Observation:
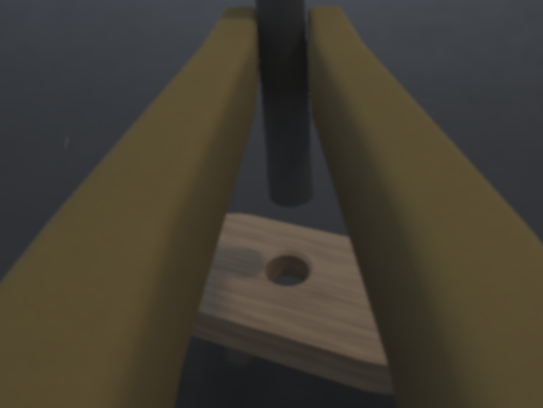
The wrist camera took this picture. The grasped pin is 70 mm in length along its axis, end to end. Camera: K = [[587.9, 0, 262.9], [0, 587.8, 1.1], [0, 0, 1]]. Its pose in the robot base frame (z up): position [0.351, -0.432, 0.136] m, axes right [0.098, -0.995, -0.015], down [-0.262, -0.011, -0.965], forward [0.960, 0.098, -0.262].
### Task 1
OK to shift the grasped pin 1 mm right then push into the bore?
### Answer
Not yet. That move goes the wrong way. Tilt the grasped pin's rear end 3 degrees right, pivoting on its bottom. Move the grasped pin 1 mm left. Then slide it straight in.

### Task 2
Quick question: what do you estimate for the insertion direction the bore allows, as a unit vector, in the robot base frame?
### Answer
[0.00, 0.00, -1.00]

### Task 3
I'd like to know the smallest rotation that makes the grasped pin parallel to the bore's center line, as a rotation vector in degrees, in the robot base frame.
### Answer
[3, 0, 0]

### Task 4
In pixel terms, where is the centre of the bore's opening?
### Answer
[287, 267]

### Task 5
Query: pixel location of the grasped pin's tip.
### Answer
[290, 193]

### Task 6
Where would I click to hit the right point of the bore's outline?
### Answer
[309, 267]

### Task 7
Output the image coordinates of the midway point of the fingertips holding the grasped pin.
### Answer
[282, 43]

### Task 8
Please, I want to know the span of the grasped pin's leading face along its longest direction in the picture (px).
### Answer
46 px

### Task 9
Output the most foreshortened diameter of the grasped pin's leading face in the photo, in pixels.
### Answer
26 px

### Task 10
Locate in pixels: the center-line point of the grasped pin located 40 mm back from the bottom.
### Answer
[282, 44]

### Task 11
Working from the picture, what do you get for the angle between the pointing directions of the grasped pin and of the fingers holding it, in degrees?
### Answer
90 degrees

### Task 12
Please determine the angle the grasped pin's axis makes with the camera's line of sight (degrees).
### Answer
57 degrees

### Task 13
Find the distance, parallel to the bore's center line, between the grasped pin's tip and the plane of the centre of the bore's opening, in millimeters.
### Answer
22 mm

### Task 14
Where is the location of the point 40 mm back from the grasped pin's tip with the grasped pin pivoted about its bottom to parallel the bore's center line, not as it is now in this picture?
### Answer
[290, 44]

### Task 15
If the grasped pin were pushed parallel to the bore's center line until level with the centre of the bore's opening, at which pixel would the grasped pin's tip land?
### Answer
[291, 266]

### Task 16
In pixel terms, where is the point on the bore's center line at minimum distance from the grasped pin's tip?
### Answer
[286, 194]

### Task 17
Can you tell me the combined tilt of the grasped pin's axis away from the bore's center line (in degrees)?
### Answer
3 degrees
